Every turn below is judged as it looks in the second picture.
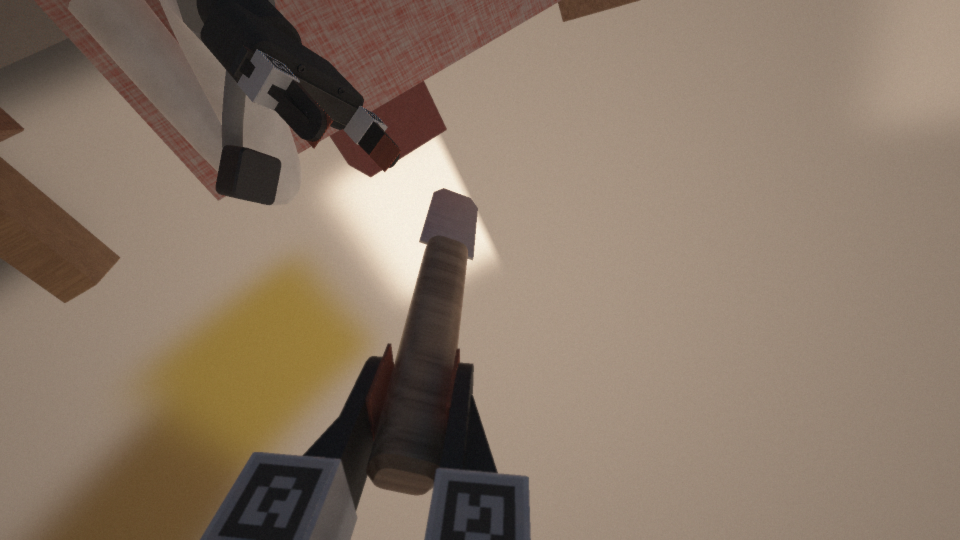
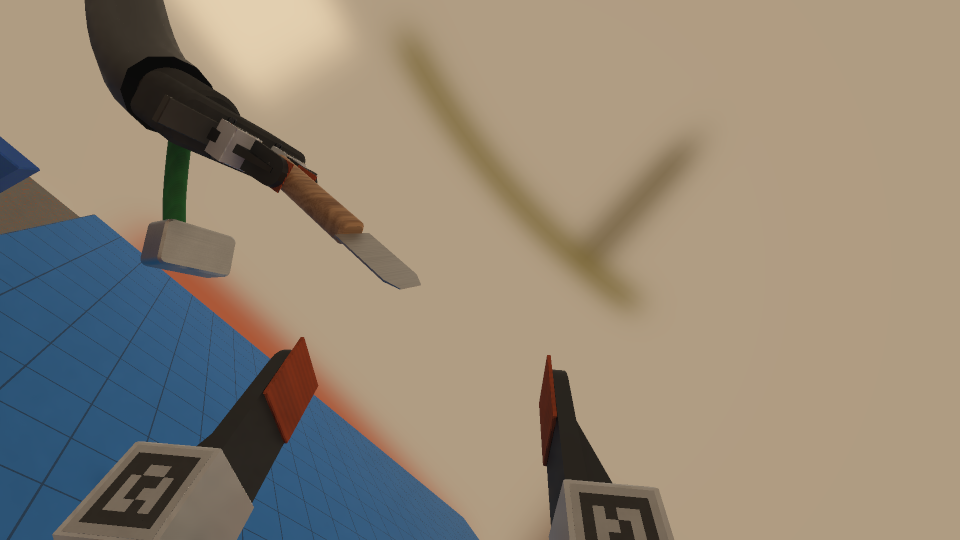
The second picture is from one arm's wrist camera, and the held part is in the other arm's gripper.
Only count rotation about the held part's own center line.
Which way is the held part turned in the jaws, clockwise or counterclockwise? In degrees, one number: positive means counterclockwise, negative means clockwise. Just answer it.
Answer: 20
